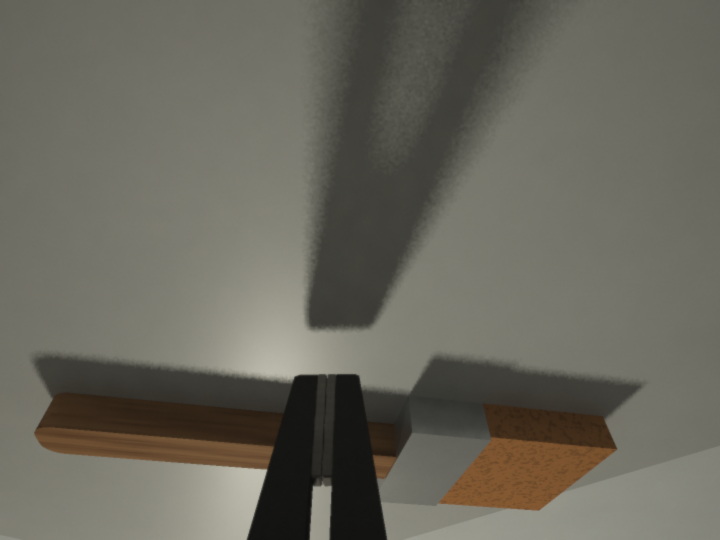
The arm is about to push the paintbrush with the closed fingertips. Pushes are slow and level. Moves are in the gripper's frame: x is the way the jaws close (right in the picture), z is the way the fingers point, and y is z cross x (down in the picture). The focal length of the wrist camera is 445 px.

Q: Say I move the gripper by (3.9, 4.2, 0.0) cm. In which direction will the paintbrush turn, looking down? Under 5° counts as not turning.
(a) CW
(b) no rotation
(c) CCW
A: a
